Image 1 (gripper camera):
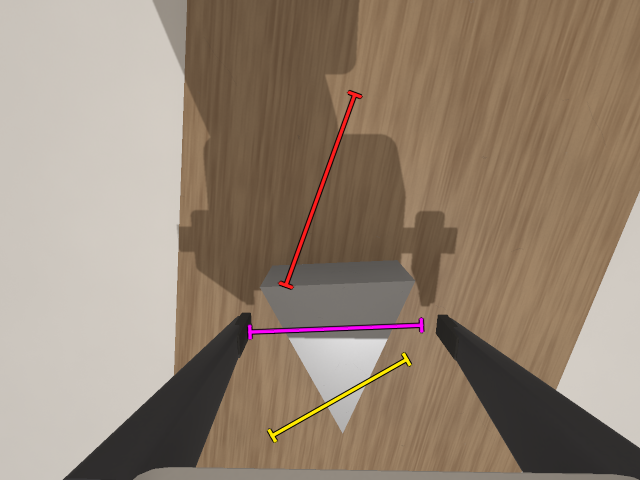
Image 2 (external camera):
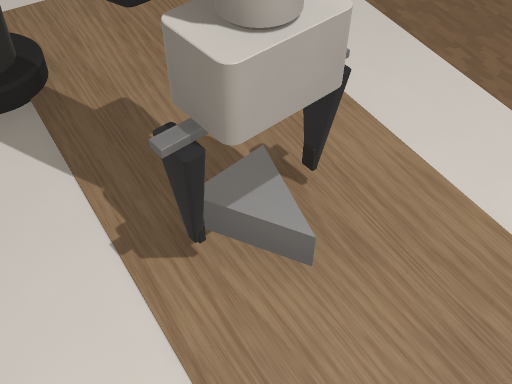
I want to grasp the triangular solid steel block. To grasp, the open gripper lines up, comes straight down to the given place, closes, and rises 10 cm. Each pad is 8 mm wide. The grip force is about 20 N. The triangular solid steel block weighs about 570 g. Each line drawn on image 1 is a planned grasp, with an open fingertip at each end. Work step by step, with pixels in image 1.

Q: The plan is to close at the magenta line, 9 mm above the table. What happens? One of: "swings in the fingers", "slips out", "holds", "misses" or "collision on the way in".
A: Open fingertips: [249, 332] and [421, 325]
Way in: clear.
The fingers overlap it by 20 mm from their tips.
Width at the pads: 41 mm
Once gripped, the pads press on it about 25° from head-on.
Weight: about 570 g
Center of mass: [337, 321], 7 mm horizontally from the middle of where it's gripped
The pads can hold that.
Answer: holds
